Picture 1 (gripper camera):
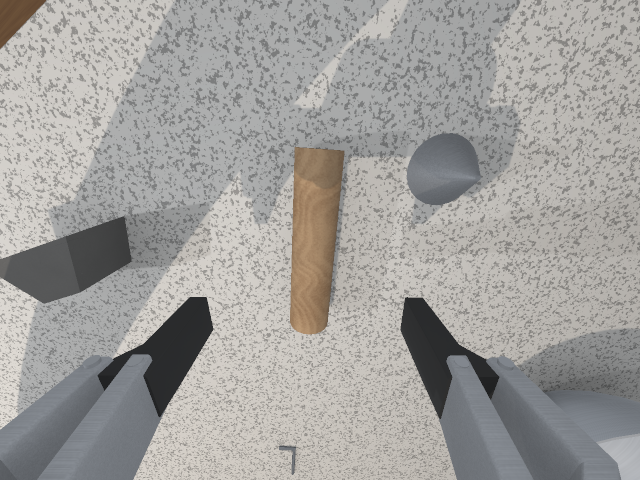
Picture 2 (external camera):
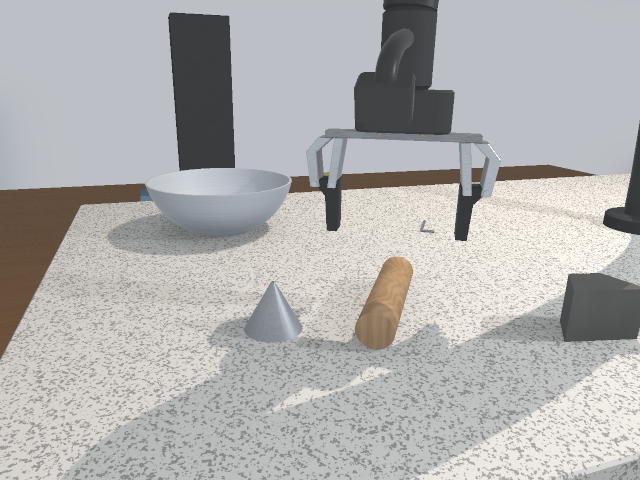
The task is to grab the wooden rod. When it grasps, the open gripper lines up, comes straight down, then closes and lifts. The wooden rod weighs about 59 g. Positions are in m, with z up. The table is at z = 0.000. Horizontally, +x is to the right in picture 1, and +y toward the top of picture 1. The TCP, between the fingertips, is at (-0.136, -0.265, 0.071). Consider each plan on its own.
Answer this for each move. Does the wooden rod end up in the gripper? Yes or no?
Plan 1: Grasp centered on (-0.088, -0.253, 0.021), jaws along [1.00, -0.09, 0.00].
No
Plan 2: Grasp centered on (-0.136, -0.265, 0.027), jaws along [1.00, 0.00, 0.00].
No
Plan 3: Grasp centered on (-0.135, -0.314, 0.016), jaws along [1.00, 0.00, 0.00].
Yes
